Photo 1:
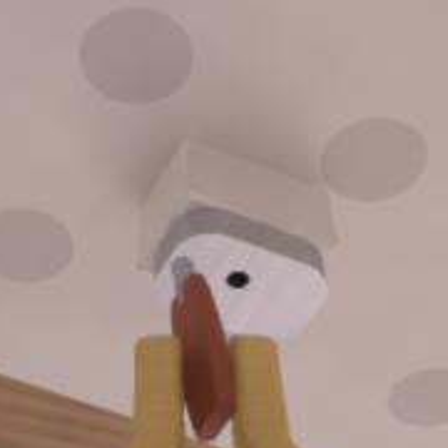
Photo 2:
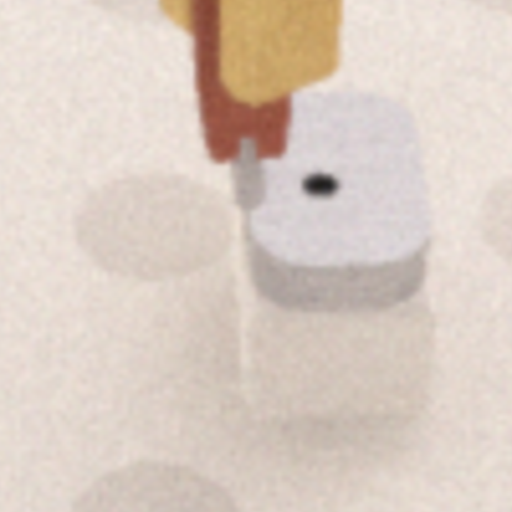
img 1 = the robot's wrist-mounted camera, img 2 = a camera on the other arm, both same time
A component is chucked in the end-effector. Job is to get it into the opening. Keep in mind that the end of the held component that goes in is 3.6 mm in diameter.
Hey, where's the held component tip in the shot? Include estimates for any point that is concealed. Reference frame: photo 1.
[181, 264]

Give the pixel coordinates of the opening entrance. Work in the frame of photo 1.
[237, 279]

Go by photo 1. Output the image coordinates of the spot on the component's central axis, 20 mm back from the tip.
[203, 362]

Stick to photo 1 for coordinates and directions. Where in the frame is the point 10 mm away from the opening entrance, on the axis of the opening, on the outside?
[242, 321]

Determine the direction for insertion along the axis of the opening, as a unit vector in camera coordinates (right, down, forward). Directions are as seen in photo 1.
[0.00, -0.54, 0.84]

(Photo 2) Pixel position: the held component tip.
[249, 200]

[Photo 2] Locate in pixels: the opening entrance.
[320, 185]

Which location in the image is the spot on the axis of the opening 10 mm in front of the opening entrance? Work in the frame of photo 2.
[324, 116]

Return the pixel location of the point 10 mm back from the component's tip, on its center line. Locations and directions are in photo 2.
[245, 120]

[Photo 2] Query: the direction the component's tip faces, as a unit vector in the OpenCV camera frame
[0.08, 0.69, 0.72]

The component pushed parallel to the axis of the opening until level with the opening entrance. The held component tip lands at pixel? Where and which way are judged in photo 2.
[246, 285]

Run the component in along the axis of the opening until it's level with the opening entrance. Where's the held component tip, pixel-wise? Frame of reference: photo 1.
[179, 213]

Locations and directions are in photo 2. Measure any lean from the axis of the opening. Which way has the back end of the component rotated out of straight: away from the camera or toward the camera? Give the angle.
Away from the camera, 6°

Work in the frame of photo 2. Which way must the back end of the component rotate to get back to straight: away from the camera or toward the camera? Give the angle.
Toward the camera, 6°

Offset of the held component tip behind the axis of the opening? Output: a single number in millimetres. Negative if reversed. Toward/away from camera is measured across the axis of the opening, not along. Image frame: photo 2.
-17.2

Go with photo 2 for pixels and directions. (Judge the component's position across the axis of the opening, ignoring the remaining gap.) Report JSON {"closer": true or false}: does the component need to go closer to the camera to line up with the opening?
{"closer": false}

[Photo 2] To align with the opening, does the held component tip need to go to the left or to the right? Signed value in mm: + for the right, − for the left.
7.9
